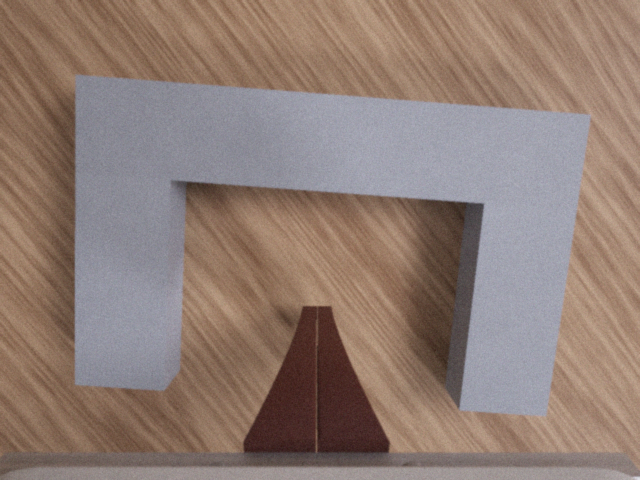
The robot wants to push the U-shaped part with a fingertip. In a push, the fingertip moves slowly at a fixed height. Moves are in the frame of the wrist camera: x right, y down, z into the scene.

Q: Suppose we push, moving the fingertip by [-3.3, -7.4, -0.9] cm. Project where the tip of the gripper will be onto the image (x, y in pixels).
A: [211, 92]

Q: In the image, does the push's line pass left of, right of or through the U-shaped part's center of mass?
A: Left of it

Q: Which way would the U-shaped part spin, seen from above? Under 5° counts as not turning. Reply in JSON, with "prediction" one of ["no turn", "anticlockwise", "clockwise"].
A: {"prediction": "clockwise"}
